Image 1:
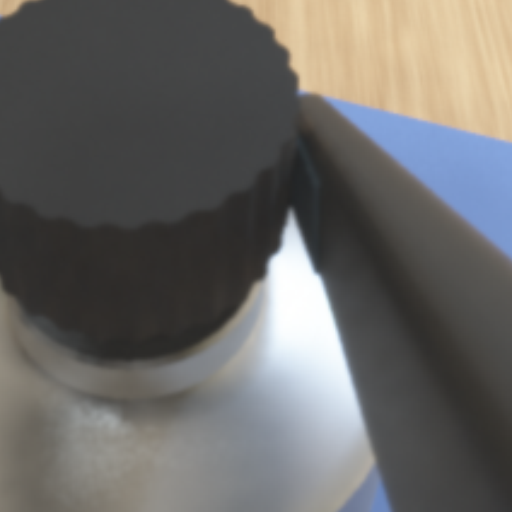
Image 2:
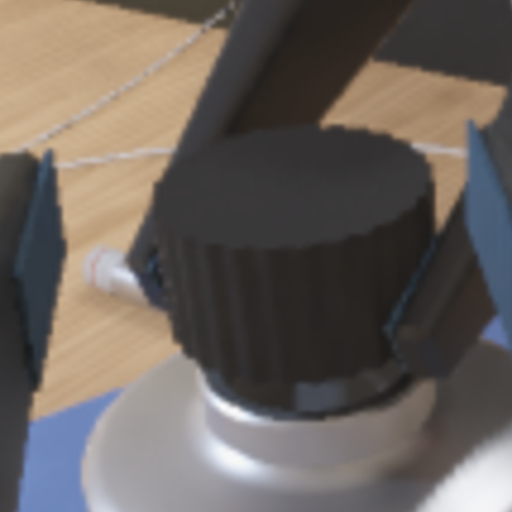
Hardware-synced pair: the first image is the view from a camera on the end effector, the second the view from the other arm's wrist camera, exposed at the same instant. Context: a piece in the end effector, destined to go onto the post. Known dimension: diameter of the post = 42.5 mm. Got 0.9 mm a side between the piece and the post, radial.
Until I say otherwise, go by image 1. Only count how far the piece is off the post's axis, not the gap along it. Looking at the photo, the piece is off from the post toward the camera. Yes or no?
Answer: No

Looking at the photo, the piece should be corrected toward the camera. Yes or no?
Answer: Yes
